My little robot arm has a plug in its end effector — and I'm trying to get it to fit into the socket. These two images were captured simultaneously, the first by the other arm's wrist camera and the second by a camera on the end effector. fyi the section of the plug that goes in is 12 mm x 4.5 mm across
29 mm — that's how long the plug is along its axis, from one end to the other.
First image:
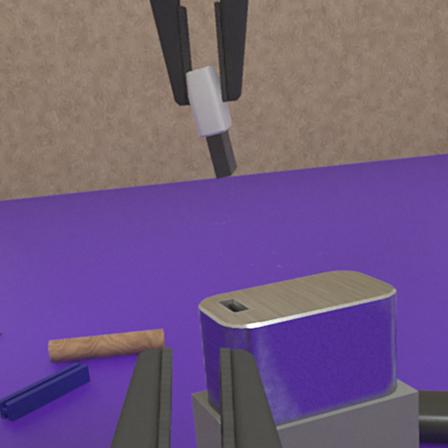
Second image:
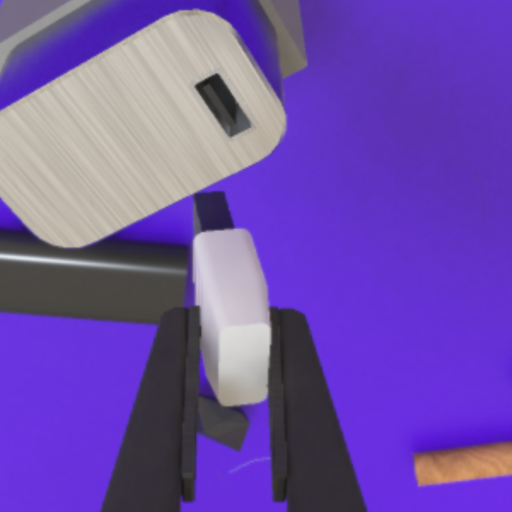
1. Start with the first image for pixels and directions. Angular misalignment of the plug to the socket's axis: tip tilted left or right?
right
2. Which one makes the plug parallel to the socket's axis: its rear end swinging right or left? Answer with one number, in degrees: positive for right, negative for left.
10
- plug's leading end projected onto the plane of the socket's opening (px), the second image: (213, 91)
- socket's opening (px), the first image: (233, 305)
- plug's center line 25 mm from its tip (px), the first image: (204, 83)
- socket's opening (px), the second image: (223, 106)
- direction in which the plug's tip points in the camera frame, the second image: [-0.17, -0.61, 0.77]
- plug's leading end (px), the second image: (208, 226)
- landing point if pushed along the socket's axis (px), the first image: (238, 308)
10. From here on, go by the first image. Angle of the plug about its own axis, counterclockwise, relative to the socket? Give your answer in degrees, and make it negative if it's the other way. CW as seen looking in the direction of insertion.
-31
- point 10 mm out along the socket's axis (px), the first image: (231, 274)
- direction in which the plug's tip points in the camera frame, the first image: [0.26, 0.91, 0.31]
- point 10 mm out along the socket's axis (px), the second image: (223, 134)
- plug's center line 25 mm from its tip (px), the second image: (238, 343)
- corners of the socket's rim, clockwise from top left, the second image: (193, 85), (218, 71), (253, 126), (229, 138)
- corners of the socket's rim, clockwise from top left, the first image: (218, 302), (233, 298), (250, 309), (234, 312)
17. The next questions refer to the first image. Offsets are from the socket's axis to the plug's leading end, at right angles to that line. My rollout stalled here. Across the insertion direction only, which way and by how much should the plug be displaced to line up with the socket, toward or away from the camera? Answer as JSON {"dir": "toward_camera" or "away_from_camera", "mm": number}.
{"dir": "away_from_camera", "mm": 3}
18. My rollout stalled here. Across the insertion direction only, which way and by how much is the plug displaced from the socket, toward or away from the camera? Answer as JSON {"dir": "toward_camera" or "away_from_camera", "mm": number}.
{"dir": "toward_camera", "mm": 3}
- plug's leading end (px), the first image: (227, 173)
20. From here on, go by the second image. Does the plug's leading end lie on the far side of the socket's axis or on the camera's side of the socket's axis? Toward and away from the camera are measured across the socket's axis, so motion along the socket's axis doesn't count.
camera's side
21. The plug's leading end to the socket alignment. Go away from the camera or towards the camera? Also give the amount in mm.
away, 3 mm
